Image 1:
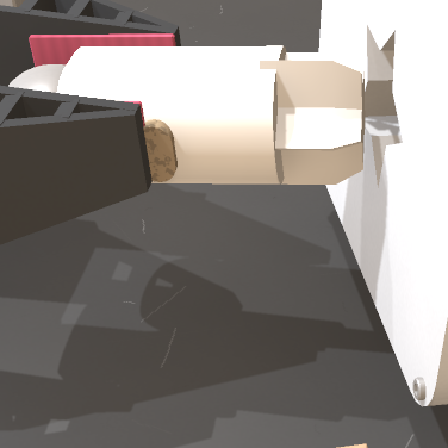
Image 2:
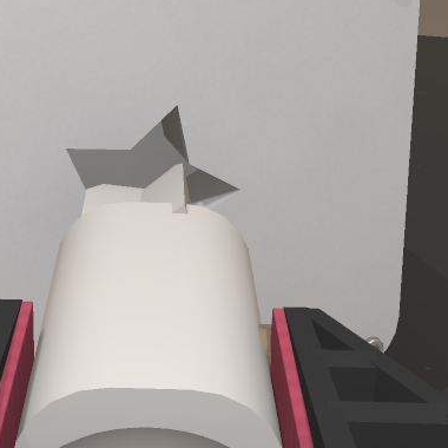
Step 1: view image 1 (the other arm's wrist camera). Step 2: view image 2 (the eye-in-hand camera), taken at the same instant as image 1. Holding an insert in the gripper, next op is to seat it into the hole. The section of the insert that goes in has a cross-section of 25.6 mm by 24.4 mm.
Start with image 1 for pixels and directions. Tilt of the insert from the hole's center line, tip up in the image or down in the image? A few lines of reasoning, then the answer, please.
Tip at (363, 115)
30 mm back along its center line: (207, 114)
If it were straight, that would be at (205, 120)
The difference has a component of 5.0 px up in the image
At about 5.43 px/mm, that's 5.0 / 5.43 = 0.9 mm
Its tail end leans asin(0.9 / 30) = 2° that way, so its tip points down in the image
Final answer: down
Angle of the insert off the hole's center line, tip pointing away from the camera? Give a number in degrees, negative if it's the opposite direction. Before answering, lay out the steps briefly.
If it were straight, the insert would be seen about 76° from end-on
It's seen about 92° from end-on
Its tail end leans 92 - 76 = 16° away from the camera, so its tip points toward the camera
Final answer: -16
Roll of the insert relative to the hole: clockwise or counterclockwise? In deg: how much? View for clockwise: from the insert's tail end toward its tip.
0°
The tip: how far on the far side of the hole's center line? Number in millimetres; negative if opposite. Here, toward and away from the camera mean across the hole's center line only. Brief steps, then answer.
Image 1: tip at (363, 115), hole at (379, 101)
Image 2: tip at (154, 219), hole at (146, 198)
Let g be the gap along the axis, d the offset away from image 1's camera, and s the offset downward in image 1
s ≈ 2.5 mm
In image 1 it looks 3.1 mm out along the axis: 0.96 g + 0.26 d = 3.1
In image 2 it looks -0.8 mm across the axis (right is positive): -0.99 d - 0.11 s = -0.8
Solving: g = 3.1 mm, d = 0.5 mm
Final answer: 0.5
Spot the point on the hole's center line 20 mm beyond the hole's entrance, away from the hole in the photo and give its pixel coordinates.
(275, 104)
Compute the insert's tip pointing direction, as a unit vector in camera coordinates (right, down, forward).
[1.00, 0.01, -0.07]
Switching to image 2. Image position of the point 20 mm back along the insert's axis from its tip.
(153, 288)
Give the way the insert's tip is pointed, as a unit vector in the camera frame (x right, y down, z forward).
[0.01, -0.28, 0.96]
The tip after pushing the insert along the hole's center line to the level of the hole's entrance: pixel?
(150, 211)
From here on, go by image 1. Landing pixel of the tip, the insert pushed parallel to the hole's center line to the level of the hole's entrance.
(378, 114)
